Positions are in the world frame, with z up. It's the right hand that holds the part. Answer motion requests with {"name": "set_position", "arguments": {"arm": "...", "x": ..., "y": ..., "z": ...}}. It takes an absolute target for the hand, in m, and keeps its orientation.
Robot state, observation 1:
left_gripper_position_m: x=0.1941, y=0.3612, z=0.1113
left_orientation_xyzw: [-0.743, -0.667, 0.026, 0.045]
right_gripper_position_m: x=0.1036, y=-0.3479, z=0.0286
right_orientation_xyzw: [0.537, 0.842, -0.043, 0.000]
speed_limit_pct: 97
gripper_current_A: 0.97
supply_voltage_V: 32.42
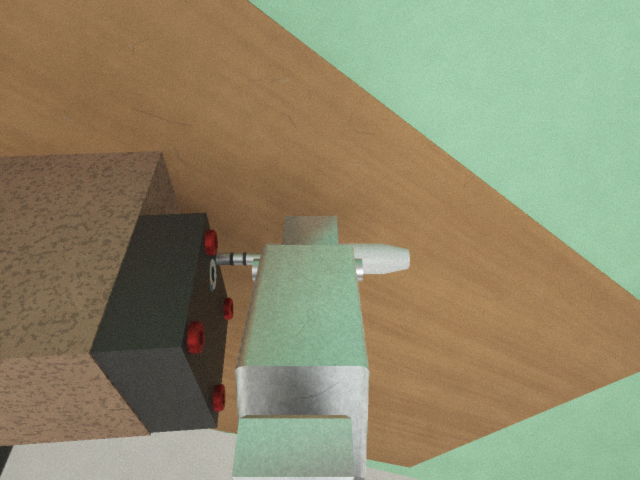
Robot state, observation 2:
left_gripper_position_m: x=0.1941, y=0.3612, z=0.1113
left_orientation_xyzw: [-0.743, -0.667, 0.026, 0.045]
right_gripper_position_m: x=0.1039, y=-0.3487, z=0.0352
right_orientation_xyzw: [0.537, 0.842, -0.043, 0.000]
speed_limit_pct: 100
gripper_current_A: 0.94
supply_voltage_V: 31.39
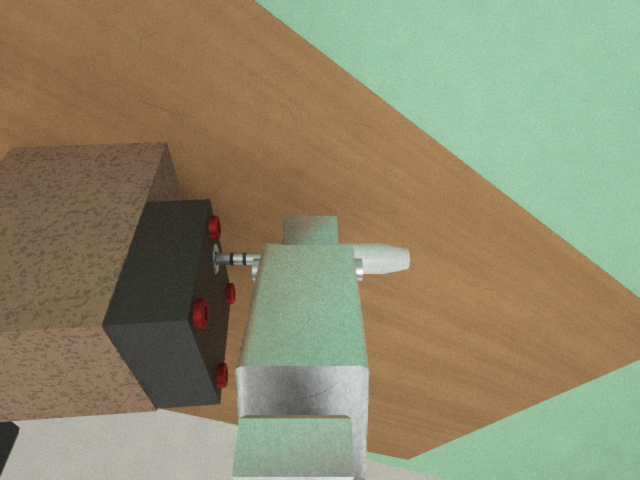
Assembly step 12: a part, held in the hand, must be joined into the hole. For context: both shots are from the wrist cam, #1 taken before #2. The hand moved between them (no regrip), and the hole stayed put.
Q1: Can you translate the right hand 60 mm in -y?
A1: {"name": "set_position", "arguments": {"arm": "right", "x": 0.1039, "y": -0.4087, "z": 0.0352}}
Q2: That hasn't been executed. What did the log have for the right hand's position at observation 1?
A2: x=0.1036, y=-0.3479, z=0.0286
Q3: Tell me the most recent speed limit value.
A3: 100%
